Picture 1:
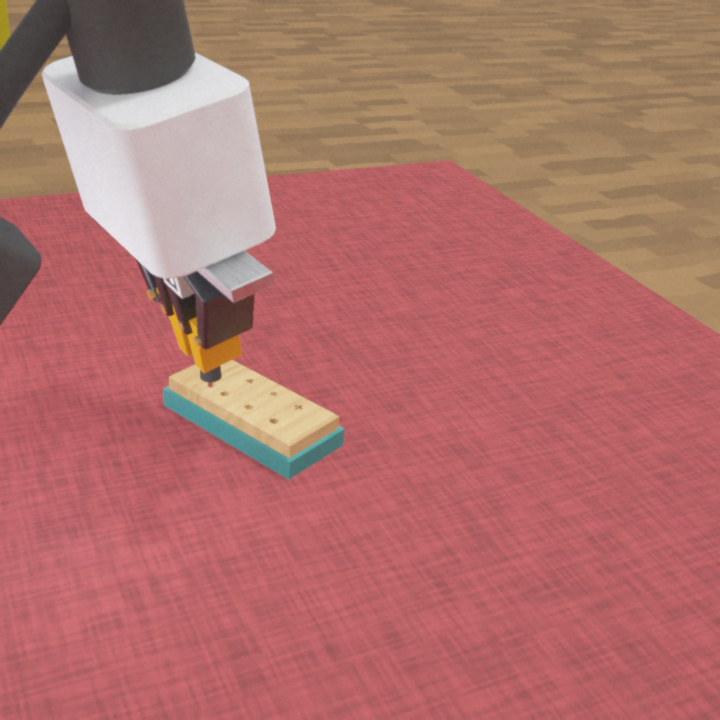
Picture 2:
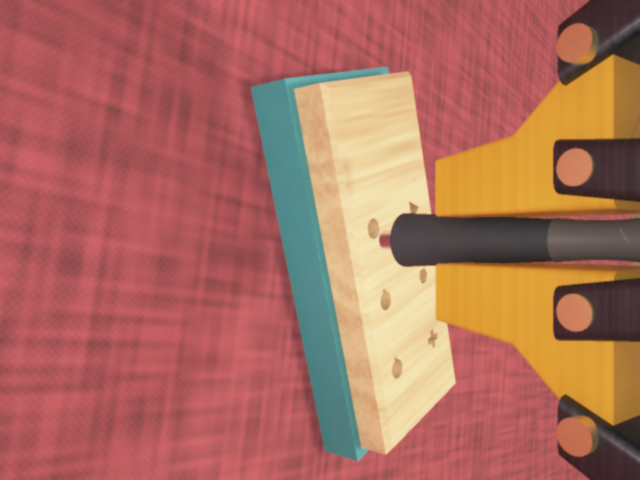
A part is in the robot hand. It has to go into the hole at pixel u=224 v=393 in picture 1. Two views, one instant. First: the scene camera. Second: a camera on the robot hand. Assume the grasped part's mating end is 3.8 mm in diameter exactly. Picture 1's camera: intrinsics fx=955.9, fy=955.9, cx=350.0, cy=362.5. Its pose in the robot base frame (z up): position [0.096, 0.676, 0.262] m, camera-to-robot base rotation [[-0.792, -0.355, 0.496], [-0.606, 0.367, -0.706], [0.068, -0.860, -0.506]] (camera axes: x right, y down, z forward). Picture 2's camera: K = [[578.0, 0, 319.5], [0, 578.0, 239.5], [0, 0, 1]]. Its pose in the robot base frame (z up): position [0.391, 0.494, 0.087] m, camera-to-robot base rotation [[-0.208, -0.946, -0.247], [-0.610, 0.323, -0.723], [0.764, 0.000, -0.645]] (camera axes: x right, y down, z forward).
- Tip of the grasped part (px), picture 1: [211, 385]
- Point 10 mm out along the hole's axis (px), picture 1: [224, 375]
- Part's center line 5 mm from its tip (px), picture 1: [211, 376]
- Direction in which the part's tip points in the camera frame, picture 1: [-0.03, 0.85, 0.53]
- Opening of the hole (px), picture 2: [373, 228]
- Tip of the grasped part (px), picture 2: [384, 239]
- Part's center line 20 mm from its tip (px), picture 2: [481, 240]
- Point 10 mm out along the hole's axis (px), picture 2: [415, 228]
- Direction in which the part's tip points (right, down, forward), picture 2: [-0.73, 0.00, 0.68]
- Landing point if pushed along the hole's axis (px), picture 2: [350, 239]
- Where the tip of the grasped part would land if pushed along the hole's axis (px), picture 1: [211, 400]
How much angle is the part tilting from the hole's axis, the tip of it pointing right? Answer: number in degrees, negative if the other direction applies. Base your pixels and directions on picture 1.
3
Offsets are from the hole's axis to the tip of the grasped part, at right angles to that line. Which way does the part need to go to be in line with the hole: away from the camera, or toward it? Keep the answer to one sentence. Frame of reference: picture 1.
It needs to go away from the camera.
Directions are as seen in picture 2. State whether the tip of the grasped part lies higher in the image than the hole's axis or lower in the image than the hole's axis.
Lower
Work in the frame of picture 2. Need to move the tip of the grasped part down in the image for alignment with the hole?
No
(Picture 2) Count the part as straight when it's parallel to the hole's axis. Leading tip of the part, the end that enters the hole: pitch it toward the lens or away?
Toward the lens
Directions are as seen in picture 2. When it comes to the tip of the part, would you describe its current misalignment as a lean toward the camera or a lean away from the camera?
Away
